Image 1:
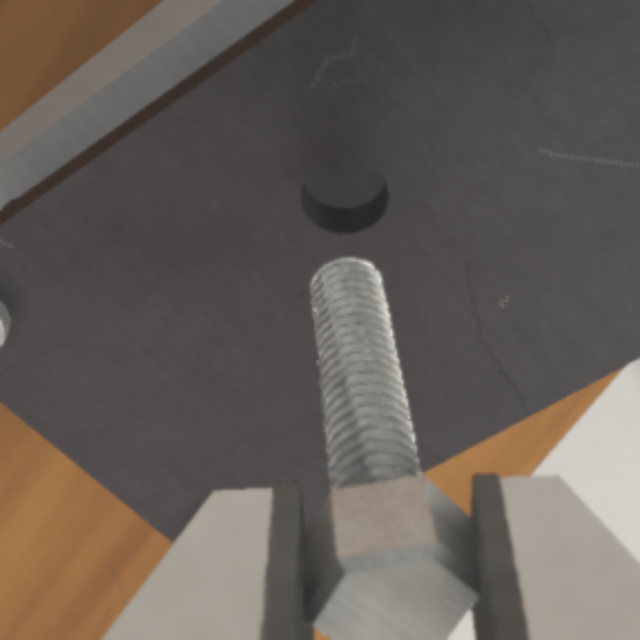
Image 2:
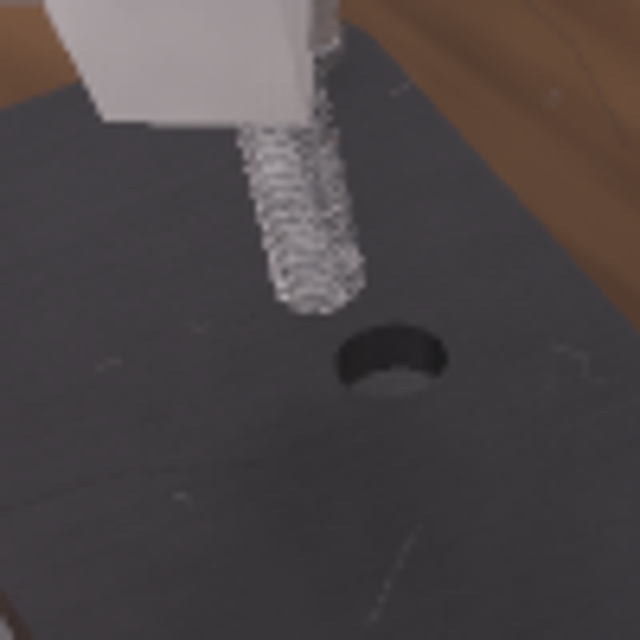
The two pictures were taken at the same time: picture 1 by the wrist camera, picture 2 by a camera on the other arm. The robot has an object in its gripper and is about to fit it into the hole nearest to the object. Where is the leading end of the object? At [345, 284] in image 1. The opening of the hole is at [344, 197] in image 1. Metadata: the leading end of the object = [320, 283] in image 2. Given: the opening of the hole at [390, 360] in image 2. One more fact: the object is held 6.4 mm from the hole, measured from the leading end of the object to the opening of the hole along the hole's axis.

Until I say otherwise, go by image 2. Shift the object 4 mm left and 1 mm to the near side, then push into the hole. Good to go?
No. That move goes the wrong way. Swing the object's back end 4° right and 5° to the far side, pivoting on its tip. Shift the object 4 mm right and 1 mm to the near side. Then guide it straight in.
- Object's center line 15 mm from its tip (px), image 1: [368, 432]
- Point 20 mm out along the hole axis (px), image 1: [345, 363]
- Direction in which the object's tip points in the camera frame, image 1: [-0.11, -0.49, 0.87]
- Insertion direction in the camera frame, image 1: [-0.01, -0.45, 0.89]
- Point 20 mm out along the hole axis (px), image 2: [365, 116]
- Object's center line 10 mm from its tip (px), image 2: [295, 170]
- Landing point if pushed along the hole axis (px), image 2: [329, 357]
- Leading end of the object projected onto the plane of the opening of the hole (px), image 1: [345, 237]
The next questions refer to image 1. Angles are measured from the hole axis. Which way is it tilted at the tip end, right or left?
left
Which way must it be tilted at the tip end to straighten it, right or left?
right
